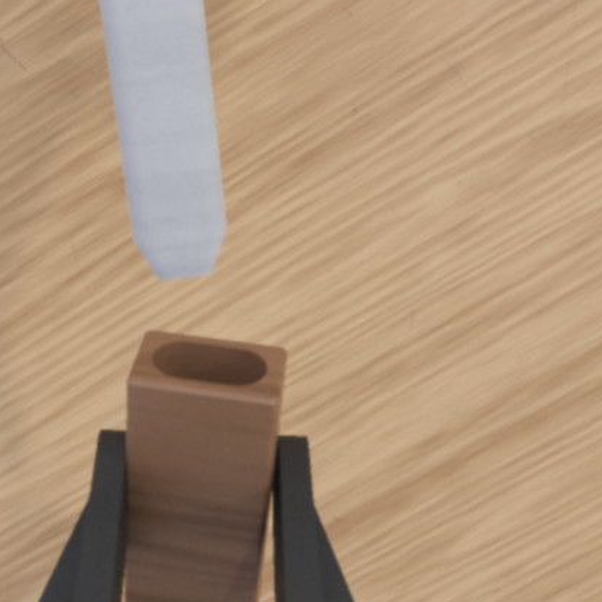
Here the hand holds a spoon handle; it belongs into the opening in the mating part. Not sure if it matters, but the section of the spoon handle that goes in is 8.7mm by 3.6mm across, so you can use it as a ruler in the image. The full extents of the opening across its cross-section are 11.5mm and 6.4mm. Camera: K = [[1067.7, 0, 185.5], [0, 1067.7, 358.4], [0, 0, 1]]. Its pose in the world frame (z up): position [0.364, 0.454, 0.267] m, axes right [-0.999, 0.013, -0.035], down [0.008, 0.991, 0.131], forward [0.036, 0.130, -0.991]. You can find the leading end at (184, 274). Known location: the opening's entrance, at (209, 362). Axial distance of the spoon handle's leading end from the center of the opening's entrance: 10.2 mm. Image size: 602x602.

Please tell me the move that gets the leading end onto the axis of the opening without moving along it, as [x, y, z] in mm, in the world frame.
[-2.8, 0.0, -0.4]

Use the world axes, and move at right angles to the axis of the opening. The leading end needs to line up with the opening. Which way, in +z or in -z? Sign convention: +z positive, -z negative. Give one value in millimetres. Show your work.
Move right ≈ 2.8 mm, along [-1.00, 0.07, -0.02]
Move away from the camera ≈ 0.4 mm, along [-0.01, -0.46, -0.89]
z: 2.8 × -0.02 + 0.4 × -0.89 = -0.4 mm
=> -0.4

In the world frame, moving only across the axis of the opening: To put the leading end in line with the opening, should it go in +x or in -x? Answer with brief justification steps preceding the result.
Move right ≈ 2.8 mm, along [-1.00, 0.07, -0.02]
Move away from the camera ≈ 0.4 mm, along [-0.01, -0.46, -0.89]
x: 2.8 × -1.0 + 0.4 × -0.01 = -2.8 mm
=> -x

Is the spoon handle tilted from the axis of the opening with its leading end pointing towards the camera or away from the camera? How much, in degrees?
towards, 11°

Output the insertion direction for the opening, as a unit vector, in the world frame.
[0.07, 0.89, -0.46]

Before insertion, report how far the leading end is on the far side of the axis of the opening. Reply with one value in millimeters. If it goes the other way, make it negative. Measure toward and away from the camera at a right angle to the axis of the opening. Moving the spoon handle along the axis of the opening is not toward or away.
-0.4

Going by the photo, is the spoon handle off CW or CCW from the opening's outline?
It's off 14° CCW.

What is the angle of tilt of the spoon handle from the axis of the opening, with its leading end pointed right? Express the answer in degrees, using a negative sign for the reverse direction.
9

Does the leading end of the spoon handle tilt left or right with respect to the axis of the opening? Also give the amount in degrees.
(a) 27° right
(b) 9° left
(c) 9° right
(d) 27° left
c
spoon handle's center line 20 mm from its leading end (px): (157, 53)
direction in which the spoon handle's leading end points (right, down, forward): [0.12, 0.91, 0.39]
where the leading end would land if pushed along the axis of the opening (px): (180, 363)
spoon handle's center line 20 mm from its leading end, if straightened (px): (194, 63)
